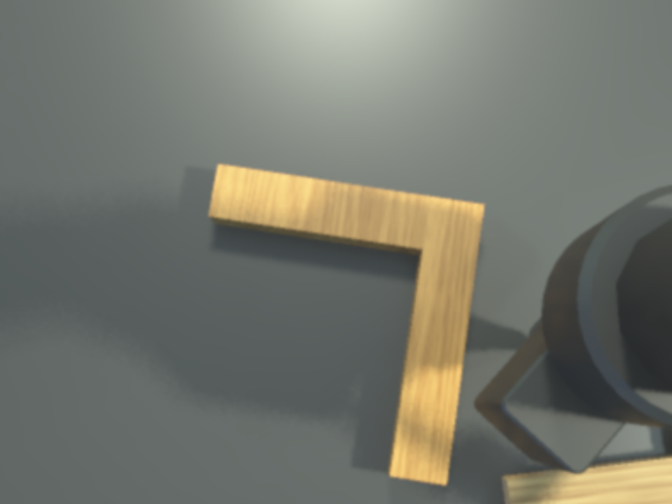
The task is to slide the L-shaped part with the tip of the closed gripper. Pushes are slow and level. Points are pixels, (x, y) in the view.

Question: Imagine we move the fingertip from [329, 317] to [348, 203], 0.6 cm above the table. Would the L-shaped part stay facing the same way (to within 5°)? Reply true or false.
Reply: false
